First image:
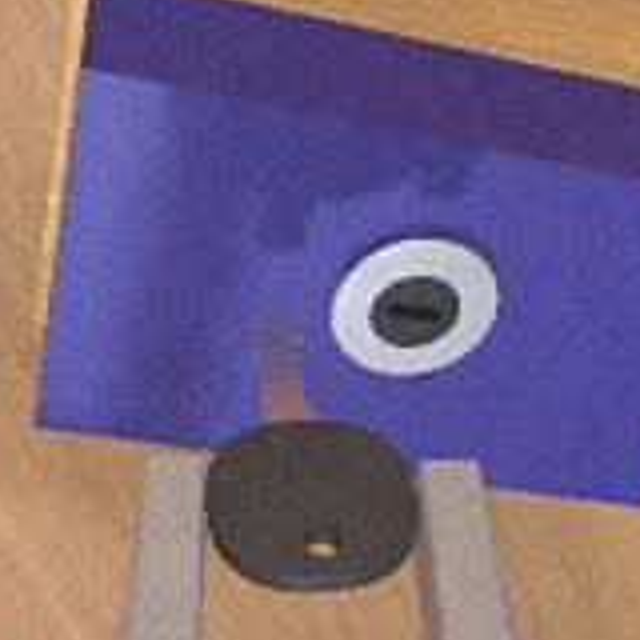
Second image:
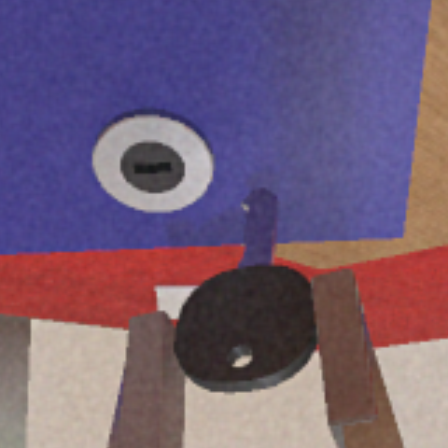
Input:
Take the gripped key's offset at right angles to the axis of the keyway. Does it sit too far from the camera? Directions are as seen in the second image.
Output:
No.
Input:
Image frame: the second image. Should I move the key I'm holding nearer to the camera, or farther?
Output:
I should move it farther.
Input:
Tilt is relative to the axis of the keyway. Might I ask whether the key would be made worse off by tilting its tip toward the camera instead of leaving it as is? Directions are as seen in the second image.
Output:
Yes
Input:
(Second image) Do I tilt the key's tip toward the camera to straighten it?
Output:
No.
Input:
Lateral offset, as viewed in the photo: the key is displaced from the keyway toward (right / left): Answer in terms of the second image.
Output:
Right
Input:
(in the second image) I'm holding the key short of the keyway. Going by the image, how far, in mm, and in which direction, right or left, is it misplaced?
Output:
21.1 mm, right
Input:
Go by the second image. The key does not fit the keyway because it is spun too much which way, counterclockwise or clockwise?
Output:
counterclockwise
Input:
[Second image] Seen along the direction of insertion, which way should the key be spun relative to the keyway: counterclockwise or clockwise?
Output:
It should be spun clockwise.
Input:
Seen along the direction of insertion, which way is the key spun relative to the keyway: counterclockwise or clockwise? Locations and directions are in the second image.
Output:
It's spun counterclockwise.
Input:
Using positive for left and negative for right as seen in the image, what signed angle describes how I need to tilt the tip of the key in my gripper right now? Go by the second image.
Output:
3°
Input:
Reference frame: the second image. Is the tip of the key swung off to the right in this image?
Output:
Yes.
